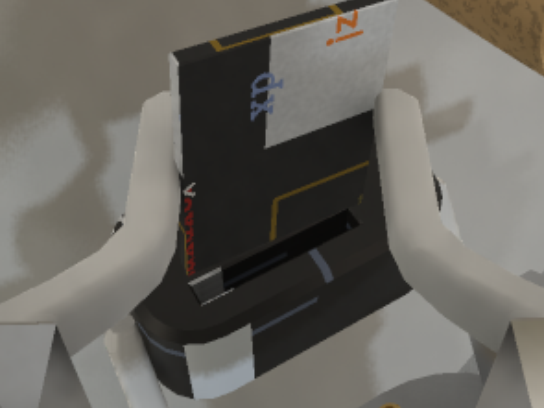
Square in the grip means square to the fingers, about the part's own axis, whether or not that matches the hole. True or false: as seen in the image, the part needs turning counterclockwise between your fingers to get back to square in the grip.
False
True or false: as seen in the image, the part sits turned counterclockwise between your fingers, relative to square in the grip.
True
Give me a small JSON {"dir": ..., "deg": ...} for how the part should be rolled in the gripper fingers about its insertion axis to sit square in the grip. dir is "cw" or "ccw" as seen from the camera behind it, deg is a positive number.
{"dir": "cw", "deg": 29}
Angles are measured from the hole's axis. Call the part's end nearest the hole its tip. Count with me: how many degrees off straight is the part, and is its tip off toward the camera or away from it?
3 degrees, toward the camera.
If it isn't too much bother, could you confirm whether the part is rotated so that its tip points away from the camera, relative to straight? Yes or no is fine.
No
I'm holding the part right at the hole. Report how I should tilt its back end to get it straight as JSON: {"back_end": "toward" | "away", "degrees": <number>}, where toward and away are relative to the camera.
{"back_end": "toward", "degrees": 3}
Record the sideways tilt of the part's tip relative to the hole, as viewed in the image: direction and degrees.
Left, 3°
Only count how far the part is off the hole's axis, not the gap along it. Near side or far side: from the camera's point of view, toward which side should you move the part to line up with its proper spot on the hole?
Far side
